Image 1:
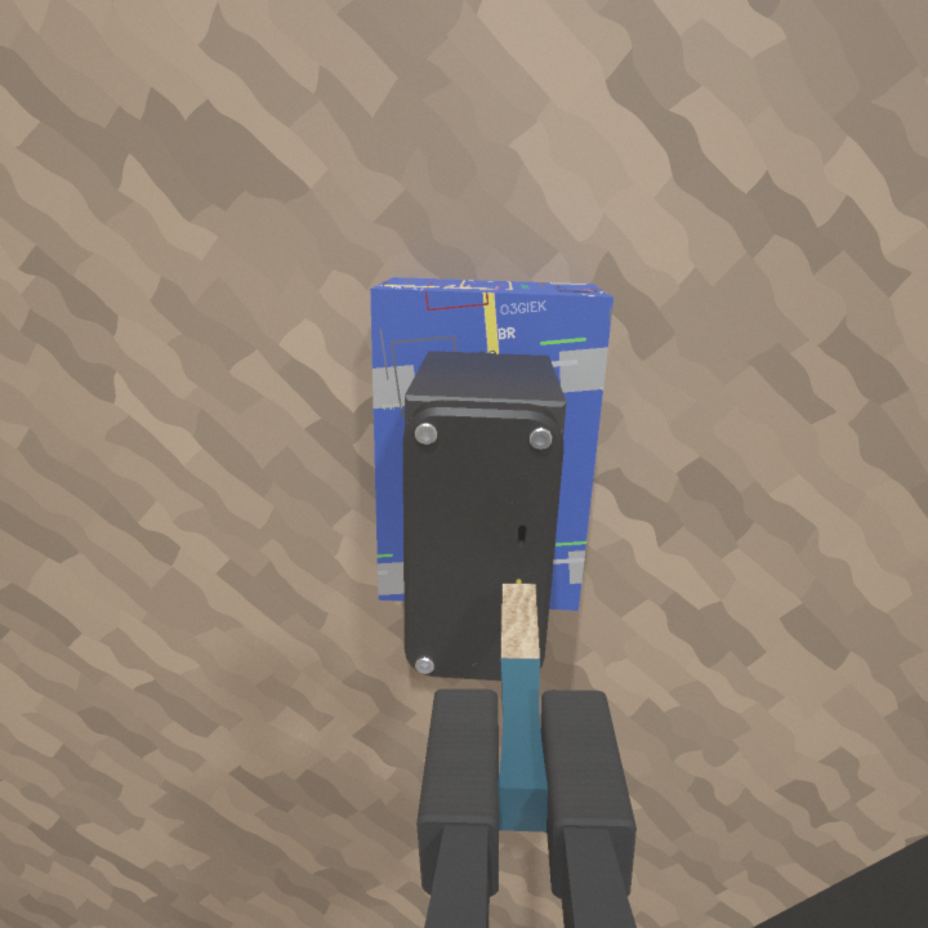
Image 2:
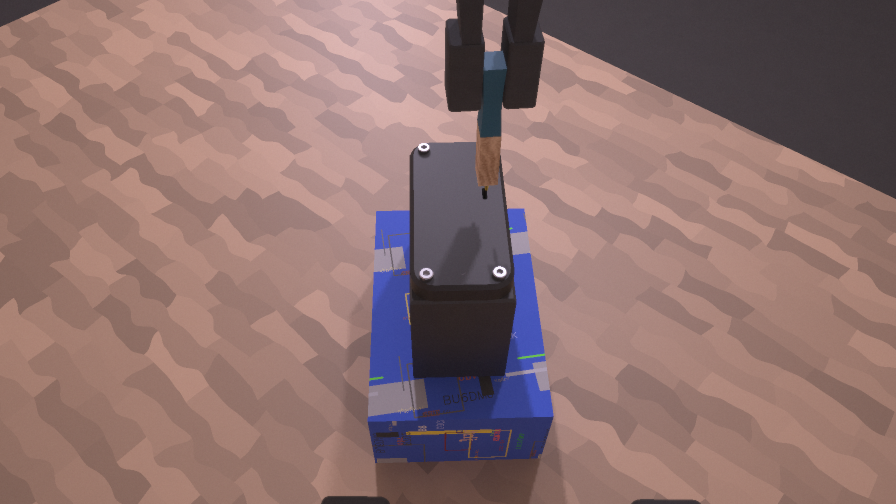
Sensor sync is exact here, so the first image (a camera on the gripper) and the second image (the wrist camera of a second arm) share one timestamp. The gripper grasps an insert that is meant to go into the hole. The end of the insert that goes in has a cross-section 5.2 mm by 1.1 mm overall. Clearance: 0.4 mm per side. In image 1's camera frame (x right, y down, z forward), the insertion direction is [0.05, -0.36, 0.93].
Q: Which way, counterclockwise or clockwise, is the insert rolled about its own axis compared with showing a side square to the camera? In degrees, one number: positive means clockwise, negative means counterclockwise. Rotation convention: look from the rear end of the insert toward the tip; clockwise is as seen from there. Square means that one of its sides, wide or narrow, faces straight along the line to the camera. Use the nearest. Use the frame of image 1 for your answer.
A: 1
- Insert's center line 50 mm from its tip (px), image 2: (492, 70)
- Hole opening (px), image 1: (521, 536)
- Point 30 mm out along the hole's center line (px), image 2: (489, 132)
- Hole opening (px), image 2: (484, 193)
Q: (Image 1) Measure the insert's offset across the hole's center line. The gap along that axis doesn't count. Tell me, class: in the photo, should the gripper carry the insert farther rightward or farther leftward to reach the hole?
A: It should carry it farther rightward.
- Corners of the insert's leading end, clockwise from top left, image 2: (483, 180), (486, 180), (488, 190), (485, 191)
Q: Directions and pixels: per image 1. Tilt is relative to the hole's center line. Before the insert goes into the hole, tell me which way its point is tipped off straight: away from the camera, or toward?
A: Toward
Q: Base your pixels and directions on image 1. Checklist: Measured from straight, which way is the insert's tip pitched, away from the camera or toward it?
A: The tip is pitched 2° toward the camera.
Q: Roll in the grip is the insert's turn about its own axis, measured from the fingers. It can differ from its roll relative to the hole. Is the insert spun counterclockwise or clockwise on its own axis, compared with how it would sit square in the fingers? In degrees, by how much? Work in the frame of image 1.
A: 0 degrees
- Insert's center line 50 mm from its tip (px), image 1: (522, 788)
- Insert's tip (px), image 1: (518, 588)
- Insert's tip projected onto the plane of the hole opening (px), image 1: (517, 562)
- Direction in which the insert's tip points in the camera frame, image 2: [0.00, 0.60, 0.80]
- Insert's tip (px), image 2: (485, 185)
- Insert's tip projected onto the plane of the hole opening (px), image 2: (484, 207)
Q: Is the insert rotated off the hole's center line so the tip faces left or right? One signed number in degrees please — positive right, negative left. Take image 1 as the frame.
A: 1
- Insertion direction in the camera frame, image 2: [-0.01, 0.62, 0.78]
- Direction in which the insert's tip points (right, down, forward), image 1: [0.07, -0.39, 0.92]
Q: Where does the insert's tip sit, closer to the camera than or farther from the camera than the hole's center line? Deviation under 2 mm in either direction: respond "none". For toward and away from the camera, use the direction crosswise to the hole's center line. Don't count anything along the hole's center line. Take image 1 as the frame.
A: Farther
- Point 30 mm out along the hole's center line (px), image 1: (527, 612)
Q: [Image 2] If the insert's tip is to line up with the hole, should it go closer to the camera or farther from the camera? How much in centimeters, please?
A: Farther, 0.69 cm
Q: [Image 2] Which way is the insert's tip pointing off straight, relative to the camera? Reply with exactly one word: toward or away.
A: away
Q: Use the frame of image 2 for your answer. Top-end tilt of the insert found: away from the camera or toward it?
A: The top end is tilted 2° toward the camera.
